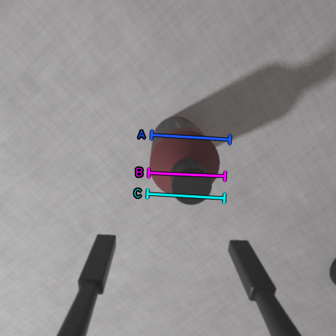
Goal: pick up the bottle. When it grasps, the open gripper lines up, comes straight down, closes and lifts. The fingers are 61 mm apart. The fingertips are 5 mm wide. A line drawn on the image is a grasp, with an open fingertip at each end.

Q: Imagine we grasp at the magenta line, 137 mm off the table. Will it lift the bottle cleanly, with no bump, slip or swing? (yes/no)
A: yes
